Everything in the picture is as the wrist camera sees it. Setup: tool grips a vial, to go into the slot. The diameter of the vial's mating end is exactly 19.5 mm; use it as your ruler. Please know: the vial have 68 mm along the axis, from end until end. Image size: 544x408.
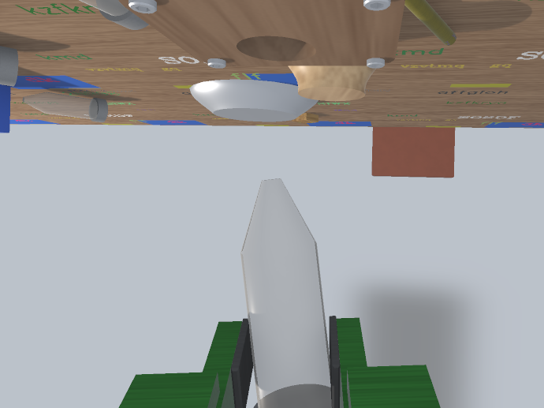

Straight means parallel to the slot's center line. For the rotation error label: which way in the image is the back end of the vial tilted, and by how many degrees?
Right, 8°
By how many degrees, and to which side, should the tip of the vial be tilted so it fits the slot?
8° to the right
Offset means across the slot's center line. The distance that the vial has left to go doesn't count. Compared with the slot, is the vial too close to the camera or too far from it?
Too close
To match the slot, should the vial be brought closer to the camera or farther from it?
Farther
